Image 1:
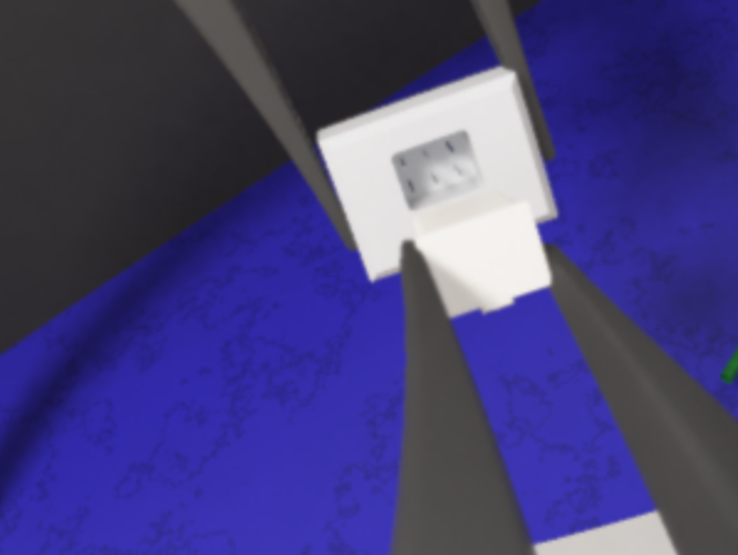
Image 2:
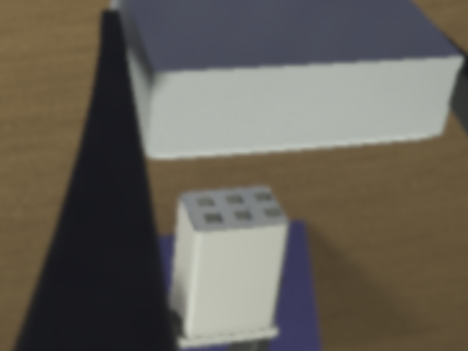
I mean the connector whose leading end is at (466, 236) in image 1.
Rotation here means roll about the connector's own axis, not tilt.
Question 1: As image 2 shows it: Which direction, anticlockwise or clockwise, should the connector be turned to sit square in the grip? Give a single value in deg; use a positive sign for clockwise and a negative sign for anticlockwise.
-21
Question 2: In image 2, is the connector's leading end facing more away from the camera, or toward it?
toward
